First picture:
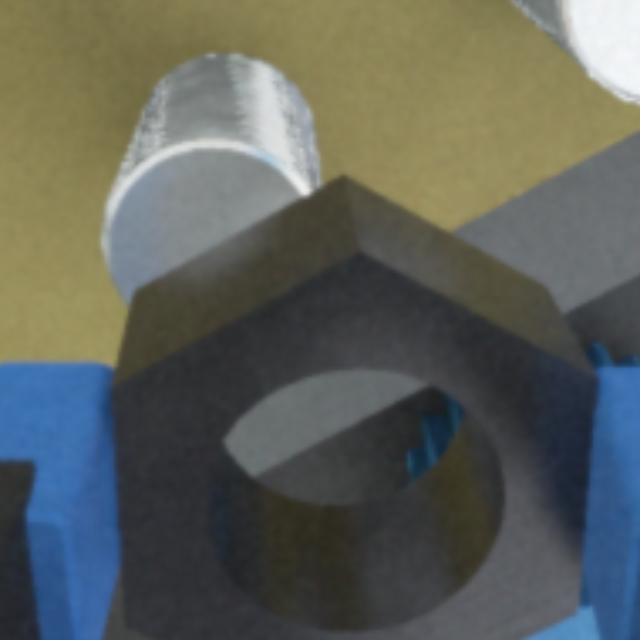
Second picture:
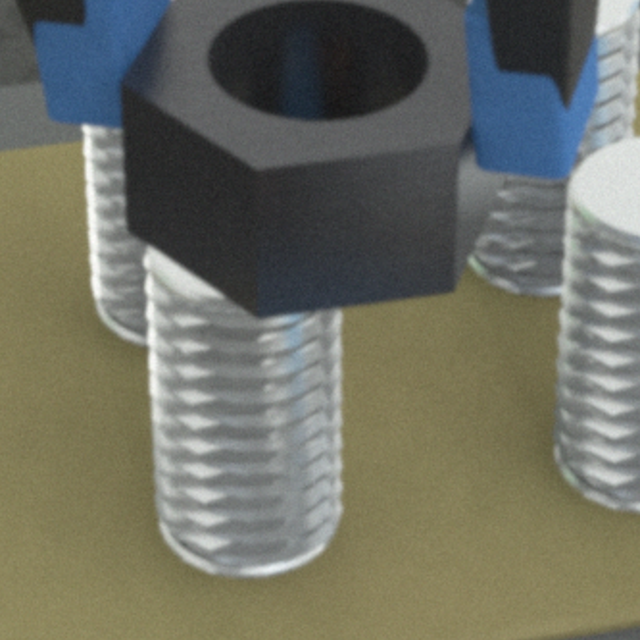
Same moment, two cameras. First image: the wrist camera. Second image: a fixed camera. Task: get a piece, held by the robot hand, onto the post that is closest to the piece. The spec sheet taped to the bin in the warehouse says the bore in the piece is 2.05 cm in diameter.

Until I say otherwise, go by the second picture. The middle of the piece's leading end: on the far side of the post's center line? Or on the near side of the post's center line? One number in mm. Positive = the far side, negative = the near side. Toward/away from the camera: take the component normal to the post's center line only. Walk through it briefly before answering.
The second picture: leading end at (317, 208), post at (243, 244)
The first picture: leading end at (340, 394), post at (214, 248)
Let g be the gap along the axis, d the offset away from the second picture's camera, and s the offset to the right in the second picture
s ≈ 7.3 mm
In the second picture it looks 3.3 mm out along the axis: 0.8 g + 0.6 d - 0.01 s = 3.3
In the first picture it looks 10.5 mm out along the axis: 0.35 g - 0.85 d - 0.4 s = 10.5
Solving: g = 12.3 mm, d = -10.7 mm
Answer: -10.7
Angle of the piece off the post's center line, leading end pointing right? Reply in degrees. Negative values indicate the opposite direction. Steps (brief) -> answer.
Leading end at (317, 208)
10 mm back along its center line: (318, 121)
If it were straight, that would be at (317, 121)
The difference has a component of 0.9 px right
At about 10.7 px/mm, that's 0.9 / 10.7 = 0.1 mm
Its tail end leans asin(0.1 / 10) = 1° that way, so its leading end points left
Answer: -1
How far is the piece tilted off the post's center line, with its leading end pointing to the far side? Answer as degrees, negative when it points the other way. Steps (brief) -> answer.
Leading end at (317, 208)
10 mm back along its center line: (318, 121)
If it were straight, that would be at (317, 121)
The difference has a component of 0.0 px to the far side
At about 6.07 px/mm, that's 0.0 / 6.07 = 0.0 mm
Its tail end leans asin(0.0 / 10) = 0° that way
Answer: 0
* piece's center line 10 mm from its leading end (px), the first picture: (348, 455)
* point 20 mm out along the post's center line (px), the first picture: (204, 344)
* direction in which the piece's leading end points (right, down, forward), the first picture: [-0.06, -0.36, 0.93]
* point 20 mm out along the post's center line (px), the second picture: (239, 77)
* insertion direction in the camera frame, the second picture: [-0.03, 0.78, 0.62]
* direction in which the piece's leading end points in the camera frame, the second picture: [-0.04, 0.78, 0.62]
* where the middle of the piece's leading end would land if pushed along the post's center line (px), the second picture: (317, 309)
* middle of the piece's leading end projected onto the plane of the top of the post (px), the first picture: (332, 332)
